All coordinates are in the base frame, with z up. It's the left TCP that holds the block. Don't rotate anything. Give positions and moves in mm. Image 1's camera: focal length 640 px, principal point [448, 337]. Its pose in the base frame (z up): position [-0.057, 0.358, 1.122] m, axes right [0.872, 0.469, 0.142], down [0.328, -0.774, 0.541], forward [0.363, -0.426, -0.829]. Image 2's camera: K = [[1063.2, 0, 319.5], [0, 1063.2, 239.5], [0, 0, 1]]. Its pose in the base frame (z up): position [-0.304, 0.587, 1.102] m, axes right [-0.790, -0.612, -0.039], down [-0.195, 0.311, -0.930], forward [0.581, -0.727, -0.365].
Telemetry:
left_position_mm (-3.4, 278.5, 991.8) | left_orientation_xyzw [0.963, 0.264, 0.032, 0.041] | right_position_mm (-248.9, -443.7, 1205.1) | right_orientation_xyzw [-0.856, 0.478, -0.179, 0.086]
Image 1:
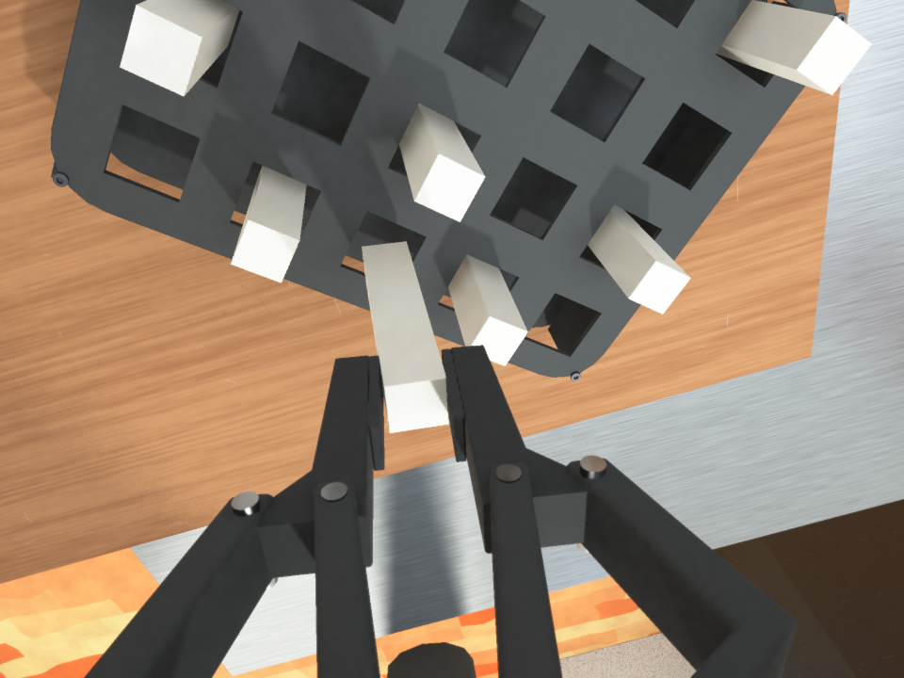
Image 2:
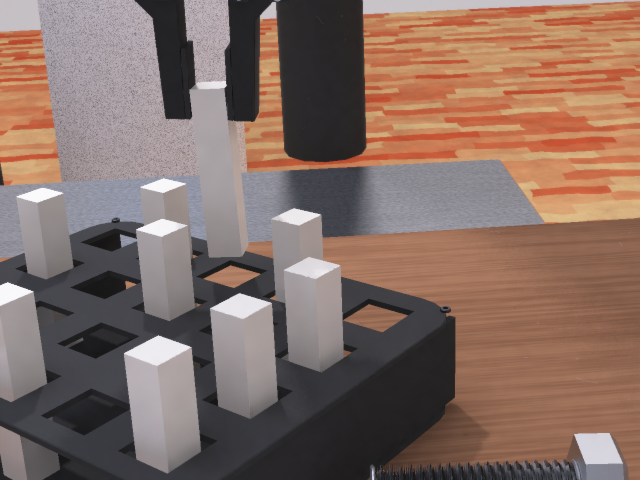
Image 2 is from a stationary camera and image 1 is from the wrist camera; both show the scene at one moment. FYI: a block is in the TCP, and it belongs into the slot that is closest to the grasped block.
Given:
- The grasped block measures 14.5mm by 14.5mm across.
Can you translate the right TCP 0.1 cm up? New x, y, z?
(-248.9, -443.7, 1206.1)
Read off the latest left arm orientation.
[0.963, 0.264, 0.032, 0.041]
